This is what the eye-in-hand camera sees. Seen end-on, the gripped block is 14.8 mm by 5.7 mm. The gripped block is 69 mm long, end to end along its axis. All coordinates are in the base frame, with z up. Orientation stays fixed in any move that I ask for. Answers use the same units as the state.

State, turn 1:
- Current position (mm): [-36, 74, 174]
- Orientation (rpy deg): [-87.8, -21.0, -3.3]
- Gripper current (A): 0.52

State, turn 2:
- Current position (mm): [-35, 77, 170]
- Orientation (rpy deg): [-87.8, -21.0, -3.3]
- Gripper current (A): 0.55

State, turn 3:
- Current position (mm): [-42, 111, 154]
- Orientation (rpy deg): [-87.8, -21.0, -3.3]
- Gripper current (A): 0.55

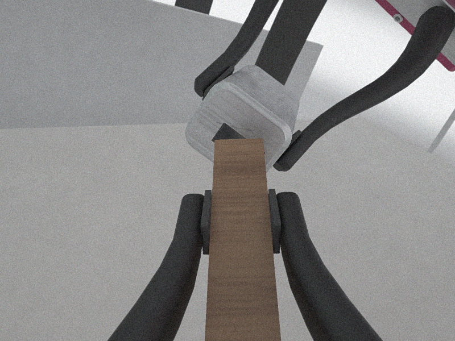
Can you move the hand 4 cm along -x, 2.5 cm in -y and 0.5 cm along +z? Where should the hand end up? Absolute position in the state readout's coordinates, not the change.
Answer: [-82, 86, 159]
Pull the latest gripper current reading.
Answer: 0.55 A
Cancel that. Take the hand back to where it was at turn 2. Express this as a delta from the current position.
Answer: [7, -34, 16]
